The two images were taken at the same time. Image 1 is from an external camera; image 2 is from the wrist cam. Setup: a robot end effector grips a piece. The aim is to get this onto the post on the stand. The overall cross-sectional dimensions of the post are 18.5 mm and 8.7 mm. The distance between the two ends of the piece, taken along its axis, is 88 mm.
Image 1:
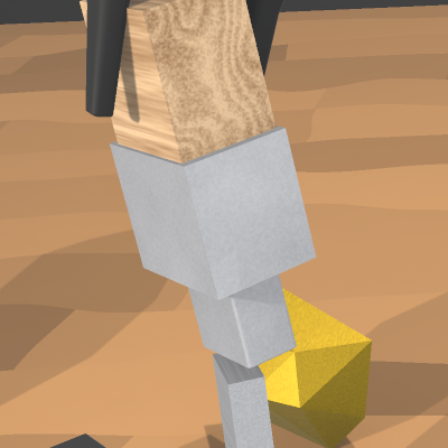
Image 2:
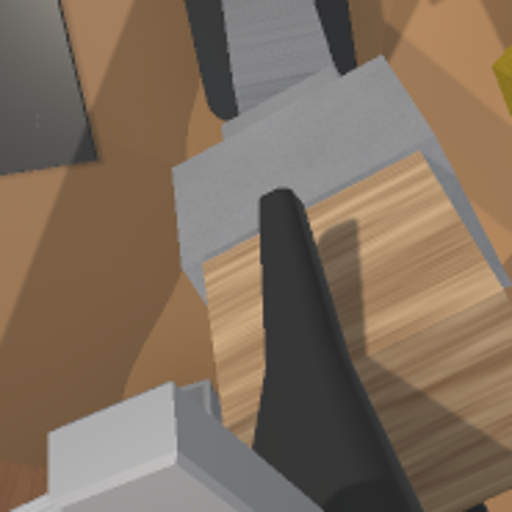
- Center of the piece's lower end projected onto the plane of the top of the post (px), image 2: [290, 113]
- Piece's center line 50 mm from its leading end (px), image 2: [343, 262]
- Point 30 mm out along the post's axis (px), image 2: [307, 185]
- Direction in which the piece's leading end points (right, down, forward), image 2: [-0.04, -0.41, 0.91]
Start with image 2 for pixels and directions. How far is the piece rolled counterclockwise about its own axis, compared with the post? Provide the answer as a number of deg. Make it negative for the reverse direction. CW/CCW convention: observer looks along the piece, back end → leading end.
18
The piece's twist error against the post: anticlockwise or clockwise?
The twist error is anticlockwise.
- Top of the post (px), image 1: [237, 365]
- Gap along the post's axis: 4.0 mm
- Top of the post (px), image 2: [287, 97]
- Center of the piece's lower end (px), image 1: [249, 346]
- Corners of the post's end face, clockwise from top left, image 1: [212, 354], [247, 346], [264, 376], [228, 384]
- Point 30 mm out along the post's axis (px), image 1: [222, 249]
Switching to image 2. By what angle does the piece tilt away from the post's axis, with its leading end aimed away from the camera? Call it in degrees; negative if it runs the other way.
6
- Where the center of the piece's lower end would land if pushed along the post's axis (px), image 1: [251, 362]
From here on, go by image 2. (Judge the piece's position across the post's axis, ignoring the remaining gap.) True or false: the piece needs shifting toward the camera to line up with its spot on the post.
True
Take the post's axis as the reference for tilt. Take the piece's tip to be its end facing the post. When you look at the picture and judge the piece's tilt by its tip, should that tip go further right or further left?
The tip should go further right.
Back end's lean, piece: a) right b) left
a
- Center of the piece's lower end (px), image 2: [292, 124]
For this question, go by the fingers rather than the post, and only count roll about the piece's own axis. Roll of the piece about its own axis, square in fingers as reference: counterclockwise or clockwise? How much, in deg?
Clockwise, 5 degrees
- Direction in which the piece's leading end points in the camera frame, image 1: [0.18, 0.94, 0.30]
